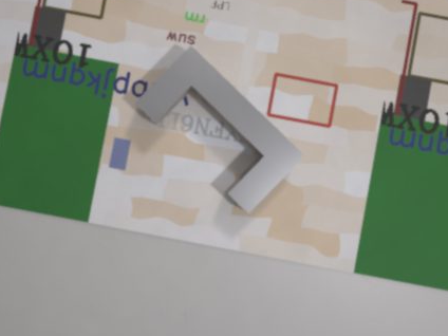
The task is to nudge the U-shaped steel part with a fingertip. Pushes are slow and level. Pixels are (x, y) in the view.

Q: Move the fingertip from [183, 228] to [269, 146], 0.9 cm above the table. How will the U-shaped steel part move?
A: It slides, and turns counterclockwise by about 30° (seen from above).
